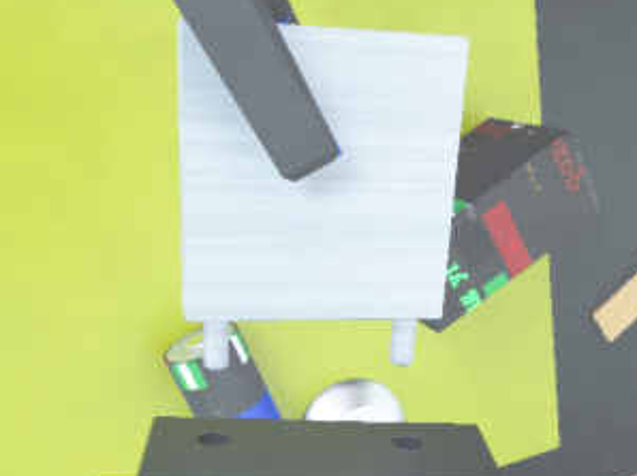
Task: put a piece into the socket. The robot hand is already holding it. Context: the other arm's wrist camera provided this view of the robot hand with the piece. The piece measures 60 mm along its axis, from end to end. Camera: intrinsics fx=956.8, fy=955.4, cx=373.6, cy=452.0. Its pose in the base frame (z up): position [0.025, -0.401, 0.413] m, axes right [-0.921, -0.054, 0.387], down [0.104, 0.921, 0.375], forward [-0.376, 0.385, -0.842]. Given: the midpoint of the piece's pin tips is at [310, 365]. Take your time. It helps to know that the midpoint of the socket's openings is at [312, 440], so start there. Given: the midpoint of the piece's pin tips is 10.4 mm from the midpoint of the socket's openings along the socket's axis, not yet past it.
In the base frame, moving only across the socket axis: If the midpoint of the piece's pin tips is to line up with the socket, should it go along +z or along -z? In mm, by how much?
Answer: 11.9 mm +z
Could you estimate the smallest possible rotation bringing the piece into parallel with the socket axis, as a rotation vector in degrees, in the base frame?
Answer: [0, 0, 0]
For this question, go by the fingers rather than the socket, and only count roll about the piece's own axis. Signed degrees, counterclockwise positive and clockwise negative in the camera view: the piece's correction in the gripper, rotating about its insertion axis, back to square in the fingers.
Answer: -18°
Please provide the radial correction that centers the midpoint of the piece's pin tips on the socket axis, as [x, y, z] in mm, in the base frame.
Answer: [3.5, 0.4, 11.9]
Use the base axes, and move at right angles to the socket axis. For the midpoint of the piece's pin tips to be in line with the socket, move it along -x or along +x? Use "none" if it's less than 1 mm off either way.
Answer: +x
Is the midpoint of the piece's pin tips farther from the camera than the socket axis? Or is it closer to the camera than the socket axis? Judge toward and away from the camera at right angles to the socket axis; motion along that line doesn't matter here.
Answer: farther
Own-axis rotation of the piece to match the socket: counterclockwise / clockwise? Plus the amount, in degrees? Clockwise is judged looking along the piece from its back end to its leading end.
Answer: 9° clockwise
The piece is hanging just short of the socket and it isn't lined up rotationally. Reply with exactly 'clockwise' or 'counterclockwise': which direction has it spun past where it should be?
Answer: counterclockwise
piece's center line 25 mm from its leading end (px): [316, 236]
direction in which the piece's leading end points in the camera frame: [-0.07, 0.91, 0.41]
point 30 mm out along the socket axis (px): [318, 282]
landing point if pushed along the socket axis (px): [308, 414]
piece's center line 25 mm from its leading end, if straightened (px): [316, 236]
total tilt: 0°
